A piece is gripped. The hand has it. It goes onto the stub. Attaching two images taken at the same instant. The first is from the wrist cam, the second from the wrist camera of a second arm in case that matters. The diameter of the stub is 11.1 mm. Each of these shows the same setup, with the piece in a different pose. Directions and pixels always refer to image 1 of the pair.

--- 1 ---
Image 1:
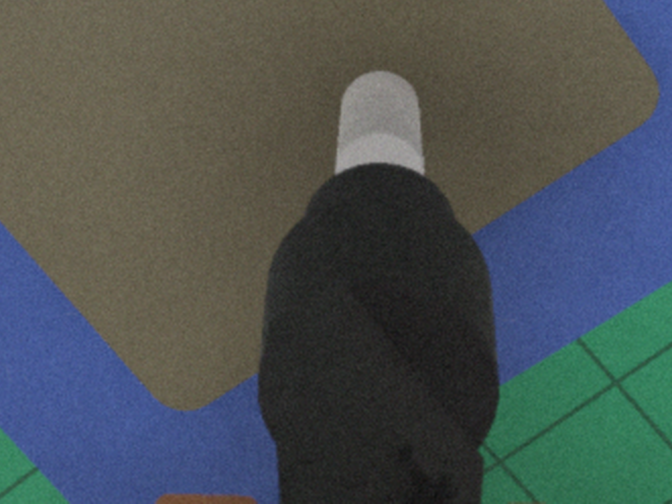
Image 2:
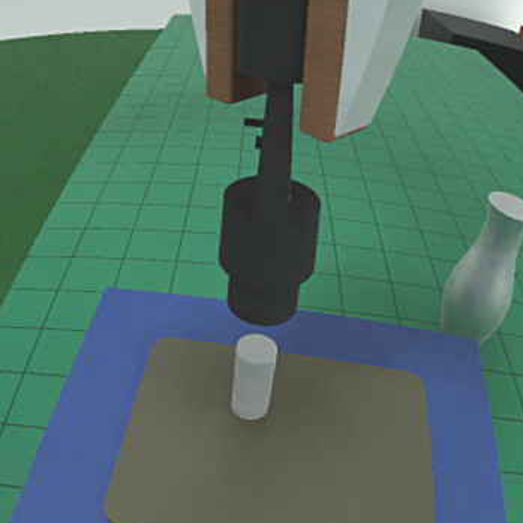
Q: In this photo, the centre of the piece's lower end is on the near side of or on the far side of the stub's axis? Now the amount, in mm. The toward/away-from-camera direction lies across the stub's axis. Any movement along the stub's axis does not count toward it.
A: 0.0 mm

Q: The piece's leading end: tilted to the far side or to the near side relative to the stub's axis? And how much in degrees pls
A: 0°

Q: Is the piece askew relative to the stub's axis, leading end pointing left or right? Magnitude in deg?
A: 0°

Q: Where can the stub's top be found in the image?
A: (379,175)

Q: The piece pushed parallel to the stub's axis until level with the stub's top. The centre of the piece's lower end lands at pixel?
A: (379,175)

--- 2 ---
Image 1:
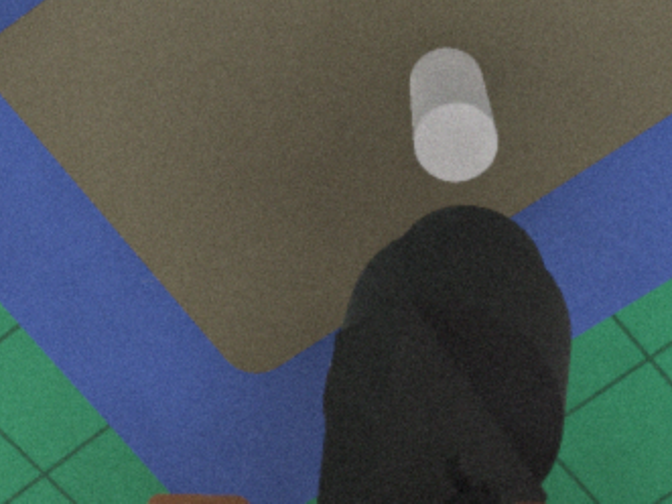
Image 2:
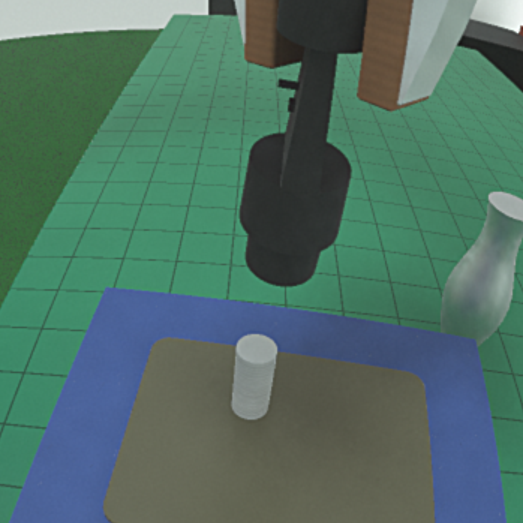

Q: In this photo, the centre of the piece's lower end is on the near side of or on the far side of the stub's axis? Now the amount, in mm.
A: far side, 5.4 mm

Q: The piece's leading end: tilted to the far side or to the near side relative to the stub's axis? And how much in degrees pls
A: far side, 7°

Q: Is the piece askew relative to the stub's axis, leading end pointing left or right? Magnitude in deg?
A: right, 7°

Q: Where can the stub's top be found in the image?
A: (455,142)

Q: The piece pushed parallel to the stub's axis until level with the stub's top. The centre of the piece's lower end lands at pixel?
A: (454,181)

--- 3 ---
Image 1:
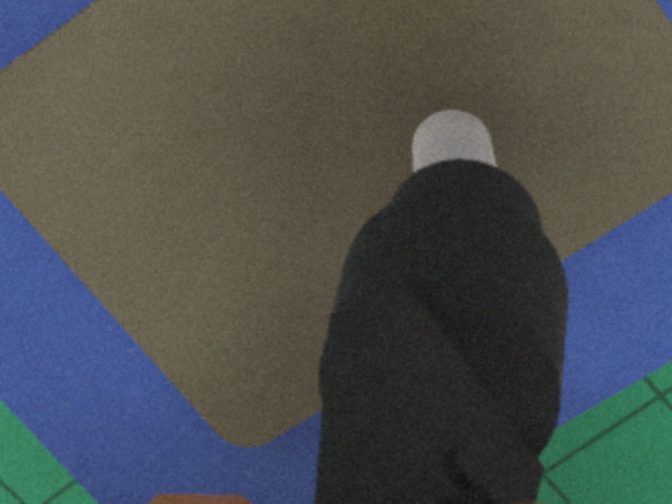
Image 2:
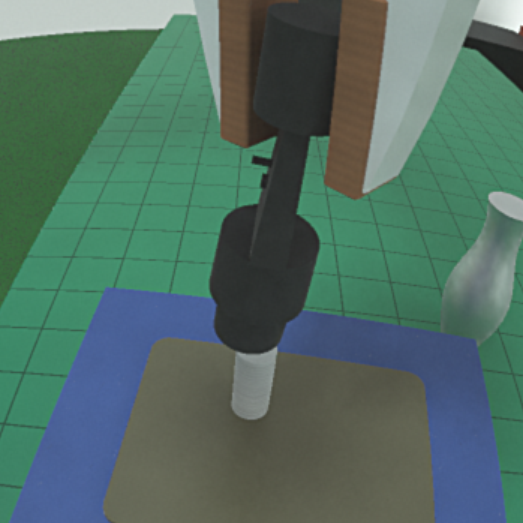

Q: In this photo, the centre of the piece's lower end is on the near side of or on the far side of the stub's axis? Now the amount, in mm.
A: near side, 5.7 mm

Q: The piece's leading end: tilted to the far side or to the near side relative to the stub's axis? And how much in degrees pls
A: far side, 2°

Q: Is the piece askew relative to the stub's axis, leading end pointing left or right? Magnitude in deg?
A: right, 8°

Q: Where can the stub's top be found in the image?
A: (462,226)

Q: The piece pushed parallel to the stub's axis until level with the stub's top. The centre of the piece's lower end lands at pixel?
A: (456,183)

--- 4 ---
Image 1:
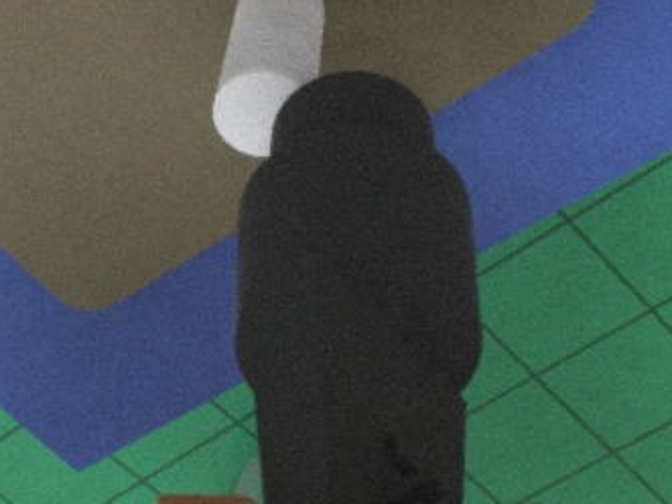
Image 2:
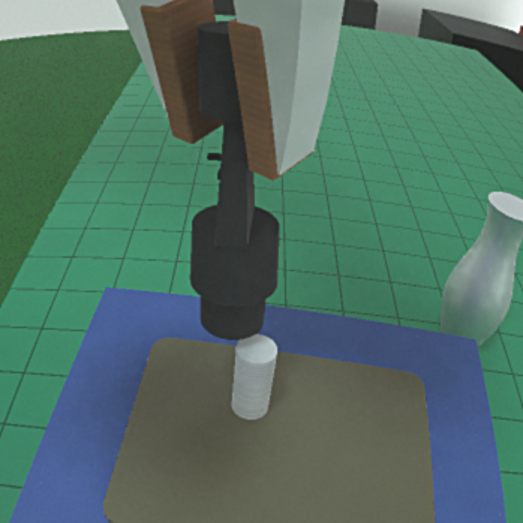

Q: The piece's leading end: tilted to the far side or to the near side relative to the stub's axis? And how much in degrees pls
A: near side, 1°

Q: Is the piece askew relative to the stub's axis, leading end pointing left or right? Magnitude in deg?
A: left, 3°

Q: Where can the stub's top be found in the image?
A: (263,115)

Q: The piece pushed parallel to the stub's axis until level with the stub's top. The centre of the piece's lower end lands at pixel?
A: (353,119)

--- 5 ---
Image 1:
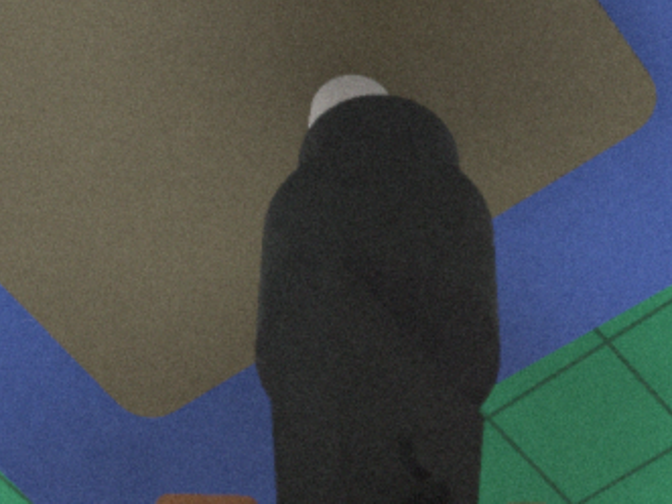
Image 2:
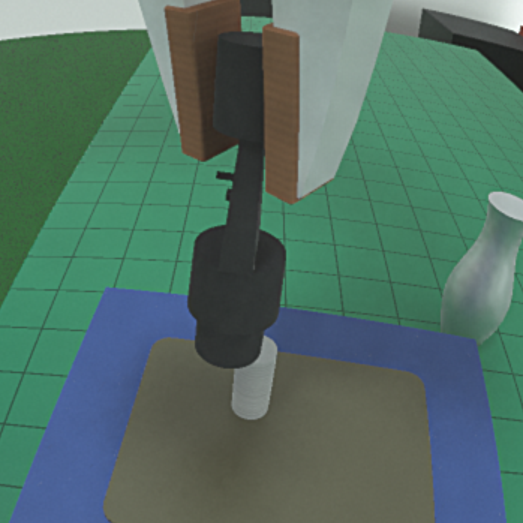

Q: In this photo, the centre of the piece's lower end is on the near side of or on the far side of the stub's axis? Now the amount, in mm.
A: near side, 8.0 mm

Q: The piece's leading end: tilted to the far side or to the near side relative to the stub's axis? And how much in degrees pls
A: near side, 5°

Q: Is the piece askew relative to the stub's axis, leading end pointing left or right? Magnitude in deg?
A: 0°

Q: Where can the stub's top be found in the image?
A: (347,207)

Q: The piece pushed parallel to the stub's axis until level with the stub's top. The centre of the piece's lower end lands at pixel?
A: (378,146)

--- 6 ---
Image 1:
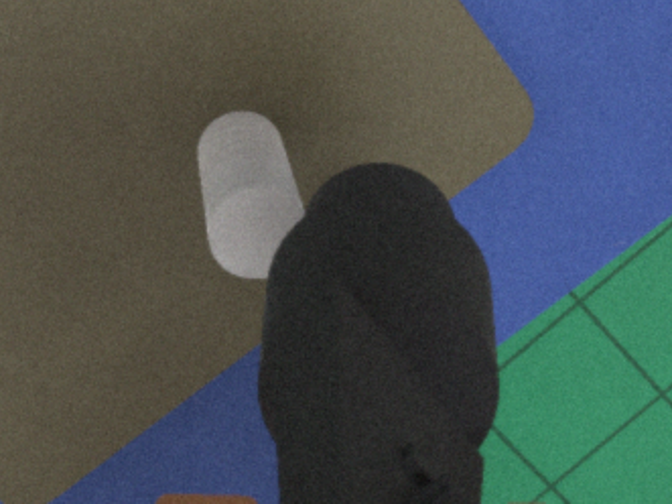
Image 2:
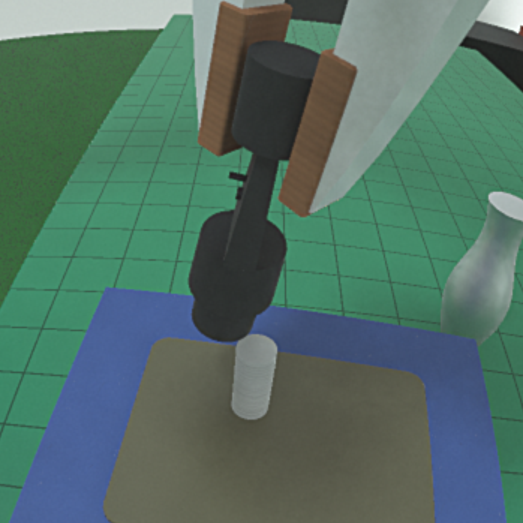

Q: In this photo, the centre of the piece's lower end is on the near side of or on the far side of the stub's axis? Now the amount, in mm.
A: far side, 3.8 mm

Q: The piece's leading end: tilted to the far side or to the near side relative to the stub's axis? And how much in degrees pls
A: far side, 3°

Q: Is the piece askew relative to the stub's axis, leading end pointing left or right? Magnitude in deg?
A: right, 11°

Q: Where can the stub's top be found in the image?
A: (258,233)

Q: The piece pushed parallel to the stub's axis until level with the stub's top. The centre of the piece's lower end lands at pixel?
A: (375,225)
